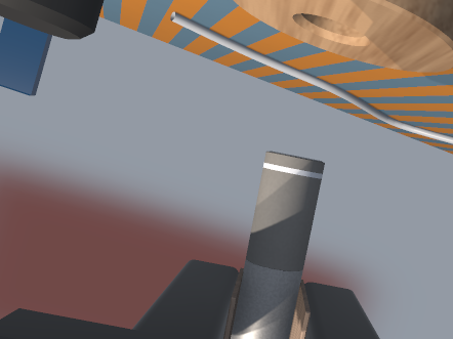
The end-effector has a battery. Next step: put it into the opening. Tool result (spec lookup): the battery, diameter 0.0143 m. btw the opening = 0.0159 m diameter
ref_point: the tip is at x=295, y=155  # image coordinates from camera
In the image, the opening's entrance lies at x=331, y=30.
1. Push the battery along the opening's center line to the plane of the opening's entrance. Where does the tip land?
x=338, y=31
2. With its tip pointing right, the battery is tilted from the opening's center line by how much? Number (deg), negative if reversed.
-8
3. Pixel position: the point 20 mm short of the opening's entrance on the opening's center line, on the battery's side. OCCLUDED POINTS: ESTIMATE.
x=303, y=112
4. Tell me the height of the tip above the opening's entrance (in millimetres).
30.2 mm
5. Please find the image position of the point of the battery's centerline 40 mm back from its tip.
x=264, y=316
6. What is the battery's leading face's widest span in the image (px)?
60 px
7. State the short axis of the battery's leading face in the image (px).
0 px
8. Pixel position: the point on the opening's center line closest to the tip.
x=289, y=153
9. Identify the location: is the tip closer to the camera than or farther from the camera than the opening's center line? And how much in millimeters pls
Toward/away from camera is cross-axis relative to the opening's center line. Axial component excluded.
Closer, 1.2 mm
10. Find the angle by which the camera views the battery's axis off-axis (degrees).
90°
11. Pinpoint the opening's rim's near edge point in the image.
x=333, y=22
